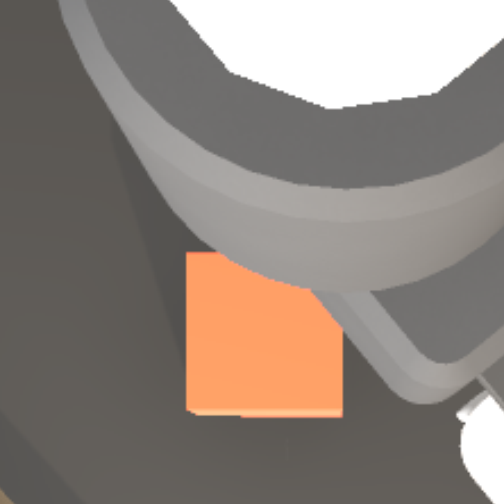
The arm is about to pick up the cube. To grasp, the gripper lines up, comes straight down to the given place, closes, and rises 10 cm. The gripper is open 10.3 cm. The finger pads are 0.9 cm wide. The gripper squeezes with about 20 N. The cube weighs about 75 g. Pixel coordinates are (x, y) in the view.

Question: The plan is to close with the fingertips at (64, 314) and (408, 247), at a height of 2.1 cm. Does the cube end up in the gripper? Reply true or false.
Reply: true
